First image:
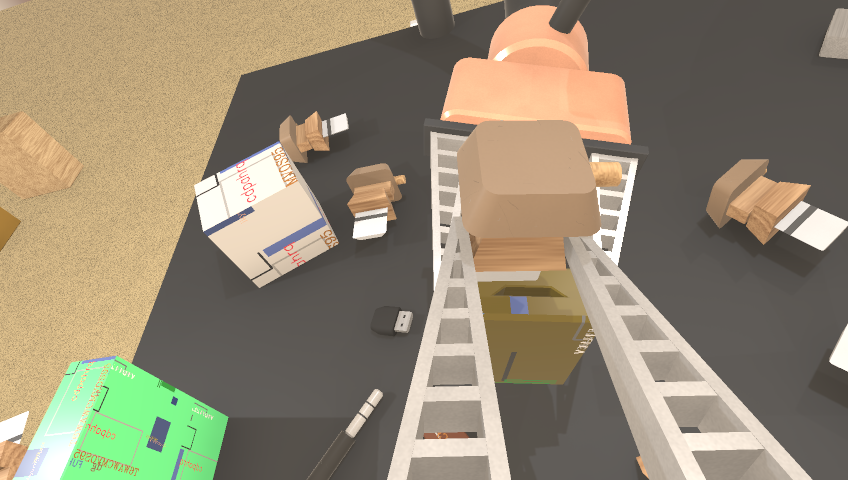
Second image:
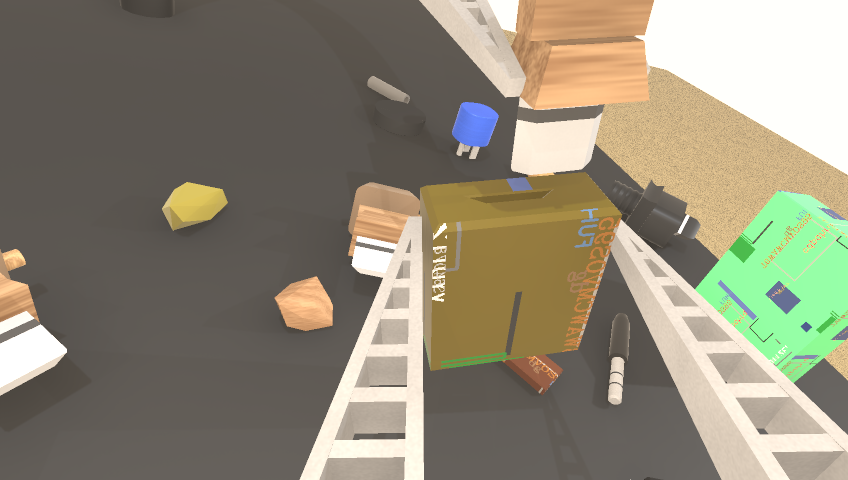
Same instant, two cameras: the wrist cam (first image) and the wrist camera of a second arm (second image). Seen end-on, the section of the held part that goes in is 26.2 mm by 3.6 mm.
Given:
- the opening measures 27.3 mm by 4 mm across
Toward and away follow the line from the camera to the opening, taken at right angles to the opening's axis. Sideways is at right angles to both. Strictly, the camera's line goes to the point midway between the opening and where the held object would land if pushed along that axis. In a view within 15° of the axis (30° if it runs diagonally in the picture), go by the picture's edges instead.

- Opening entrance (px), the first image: (528, 290)
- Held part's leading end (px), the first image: (501, 277)
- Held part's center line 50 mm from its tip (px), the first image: (524, 186)
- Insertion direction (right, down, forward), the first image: [-0.01, 0.62, 0.79]
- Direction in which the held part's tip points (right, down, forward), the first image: [-0.01, 0.60, 0.80]
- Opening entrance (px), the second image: (512, 196)
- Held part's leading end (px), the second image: (553, 169)
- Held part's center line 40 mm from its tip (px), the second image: (580, 27)
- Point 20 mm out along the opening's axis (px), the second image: (520, 136)
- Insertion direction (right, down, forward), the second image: [-0.01, 0.79, 0.61]
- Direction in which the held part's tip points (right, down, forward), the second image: [-0.01, 0.80, 0.60]
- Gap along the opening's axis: 8.6 mm
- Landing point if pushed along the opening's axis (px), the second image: (548, 193)
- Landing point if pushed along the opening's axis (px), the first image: (498, 289)
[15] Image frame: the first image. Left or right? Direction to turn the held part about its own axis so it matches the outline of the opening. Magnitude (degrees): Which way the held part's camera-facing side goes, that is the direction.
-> Left, 3 deg
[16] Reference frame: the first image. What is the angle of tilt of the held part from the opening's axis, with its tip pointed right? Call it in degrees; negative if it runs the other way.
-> 0
